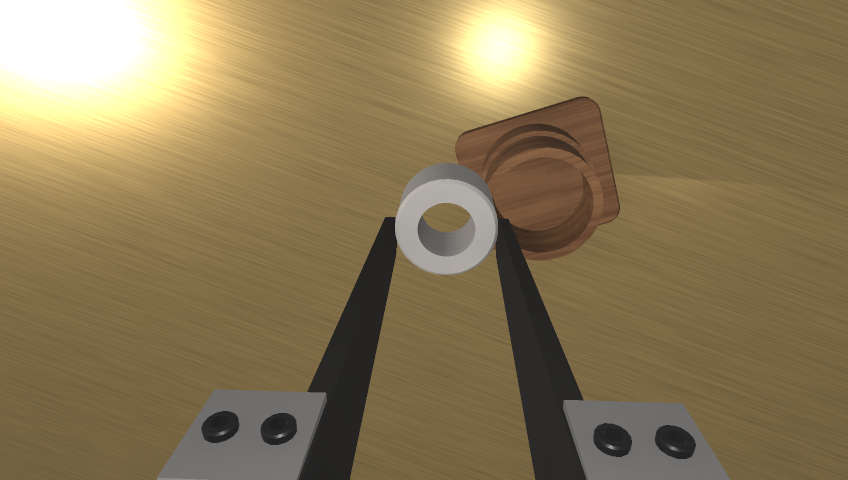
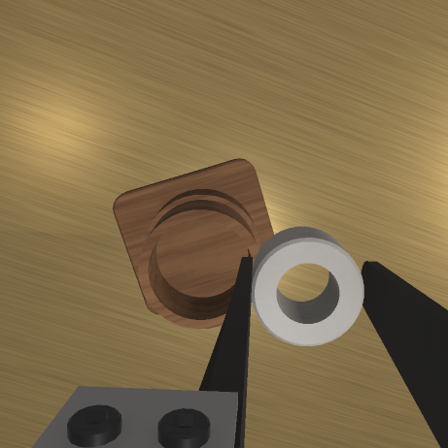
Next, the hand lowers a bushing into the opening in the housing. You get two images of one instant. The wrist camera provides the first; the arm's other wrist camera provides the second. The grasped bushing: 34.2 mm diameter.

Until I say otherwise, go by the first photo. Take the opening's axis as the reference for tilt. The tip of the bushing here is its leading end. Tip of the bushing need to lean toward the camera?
No
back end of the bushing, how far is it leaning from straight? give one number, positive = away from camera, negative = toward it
+1.8°
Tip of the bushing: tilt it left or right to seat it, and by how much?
Right by 5.4°
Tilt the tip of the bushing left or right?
Right
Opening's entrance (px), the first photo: (541, 206)
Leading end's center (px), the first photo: (446, 208)
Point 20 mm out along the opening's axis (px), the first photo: (546, 224)
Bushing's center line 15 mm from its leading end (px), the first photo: (446, 222)
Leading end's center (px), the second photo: (301, 275)
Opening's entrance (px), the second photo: (200, 270)
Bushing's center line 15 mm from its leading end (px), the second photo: (305, 287)
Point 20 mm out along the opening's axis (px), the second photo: (199, 288)
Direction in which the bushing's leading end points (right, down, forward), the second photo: [0.03, -0.14, 0.99]
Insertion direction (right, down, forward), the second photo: [-0.07, -0.17, 0.98]
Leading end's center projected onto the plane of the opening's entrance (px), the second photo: (298, 270)
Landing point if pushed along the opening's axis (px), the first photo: (448, 203)
